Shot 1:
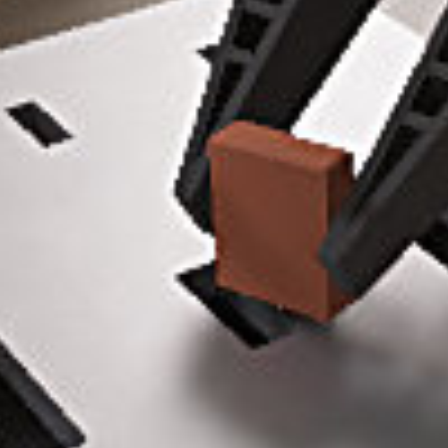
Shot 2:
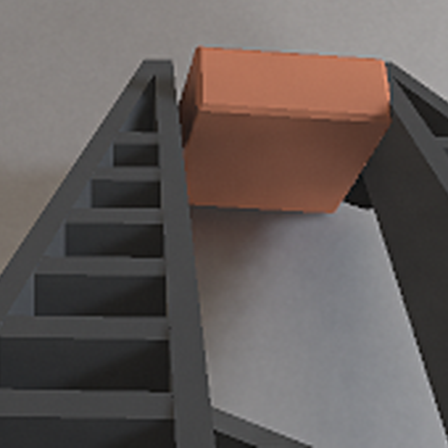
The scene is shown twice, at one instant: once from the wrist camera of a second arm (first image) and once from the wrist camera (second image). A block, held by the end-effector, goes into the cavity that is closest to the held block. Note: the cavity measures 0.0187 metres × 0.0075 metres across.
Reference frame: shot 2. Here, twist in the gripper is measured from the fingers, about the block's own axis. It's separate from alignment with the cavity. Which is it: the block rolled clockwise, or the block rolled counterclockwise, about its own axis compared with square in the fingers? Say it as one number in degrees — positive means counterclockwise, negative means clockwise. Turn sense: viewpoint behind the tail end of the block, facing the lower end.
0
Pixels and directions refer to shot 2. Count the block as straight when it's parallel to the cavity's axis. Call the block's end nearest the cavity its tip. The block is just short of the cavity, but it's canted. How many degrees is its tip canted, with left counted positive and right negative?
+7°
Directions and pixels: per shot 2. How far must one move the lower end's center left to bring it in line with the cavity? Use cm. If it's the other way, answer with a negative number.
-0.4
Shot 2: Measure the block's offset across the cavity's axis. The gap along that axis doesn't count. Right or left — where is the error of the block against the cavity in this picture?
Left
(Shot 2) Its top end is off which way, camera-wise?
Toward the camera.
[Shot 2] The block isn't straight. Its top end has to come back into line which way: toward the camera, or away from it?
away
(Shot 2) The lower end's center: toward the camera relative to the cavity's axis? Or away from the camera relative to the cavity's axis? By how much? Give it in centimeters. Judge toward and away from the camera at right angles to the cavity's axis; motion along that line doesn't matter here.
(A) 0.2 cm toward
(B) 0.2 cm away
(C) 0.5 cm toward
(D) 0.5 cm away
C
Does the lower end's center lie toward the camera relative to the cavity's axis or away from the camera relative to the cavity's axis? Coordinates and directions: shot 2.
Toward
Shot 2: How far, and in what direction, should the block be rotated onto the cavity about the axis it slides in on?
20 degrees clockwise
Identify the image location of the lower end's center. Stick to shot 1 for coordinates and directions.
[286, 295]
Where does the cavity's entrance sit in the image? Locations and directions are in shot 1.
[234, 302]
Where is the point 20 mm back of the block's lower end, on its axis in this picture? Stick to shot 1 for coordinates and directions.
[280, 153]
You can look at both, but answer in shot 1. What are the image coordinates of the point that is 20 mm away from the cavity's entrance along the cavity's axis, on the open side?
[235, 170]
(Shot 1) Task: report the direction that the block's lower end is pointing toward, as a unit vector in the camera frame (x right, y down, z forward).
[0.04, 0.86, 0.50]
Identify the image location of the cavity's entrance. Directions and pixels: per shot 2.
[294, 152]
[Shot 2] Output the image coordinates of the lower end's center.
[248, 180]
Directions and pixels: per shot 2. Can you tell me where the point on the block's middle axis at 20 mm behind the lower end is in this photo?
[290, 89]
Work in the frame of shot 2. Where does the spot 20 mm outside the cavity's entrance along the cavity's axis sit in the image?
[318, 48]
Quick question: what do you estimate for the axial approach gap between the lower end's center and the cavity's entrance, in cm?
0.1 cm
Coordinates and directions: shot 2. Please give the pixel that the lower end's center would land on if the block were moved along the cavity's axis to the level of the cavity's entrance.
[247, 185]
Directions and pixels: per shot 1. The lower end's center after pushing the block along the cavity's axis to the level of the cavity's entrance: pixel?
[286, 302]
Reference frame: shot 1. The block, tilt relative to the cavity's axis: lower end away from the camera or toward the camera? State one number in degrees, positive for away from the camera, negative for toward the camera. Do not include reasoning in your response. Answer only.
-6
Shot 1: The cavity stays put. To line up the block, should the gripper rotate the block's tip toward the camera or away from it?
Rotate the tip 6° away from the camera.
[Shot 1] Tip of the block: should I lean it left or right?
Left.
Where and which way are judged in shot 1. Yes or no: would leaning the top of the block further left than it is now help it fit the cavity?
no
